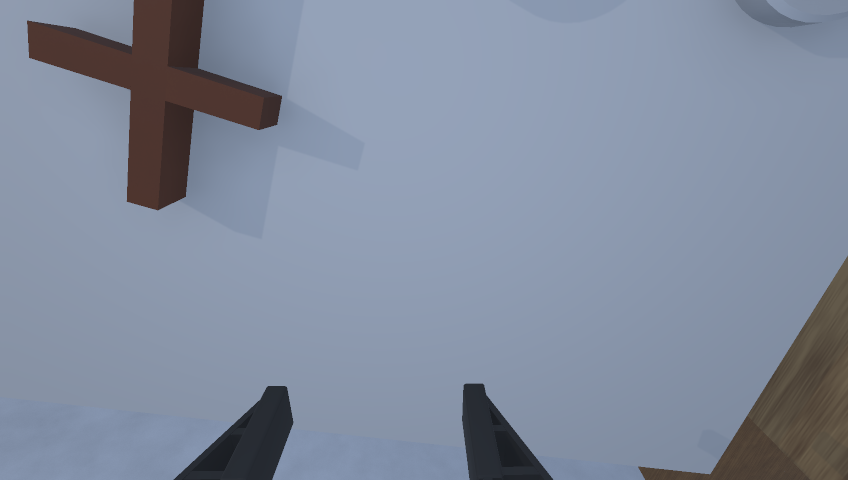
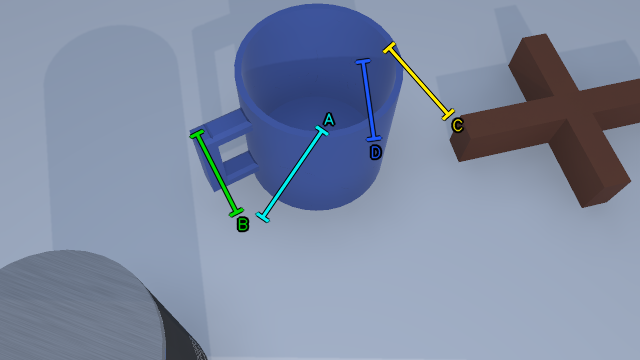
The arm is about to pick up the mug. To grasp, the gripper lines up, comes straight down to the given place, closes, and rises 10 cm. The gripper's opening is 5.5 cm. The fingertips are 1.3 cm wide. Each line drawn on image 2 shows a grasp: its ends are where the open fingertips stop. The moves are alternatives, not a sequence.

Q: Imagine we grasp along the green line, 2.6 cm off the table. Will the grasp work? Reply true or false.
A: true

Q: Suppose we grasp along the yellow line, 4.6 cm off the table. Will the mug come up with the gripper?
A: No.

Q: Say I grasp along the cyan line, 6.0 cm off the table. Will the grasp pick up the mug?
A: Yes
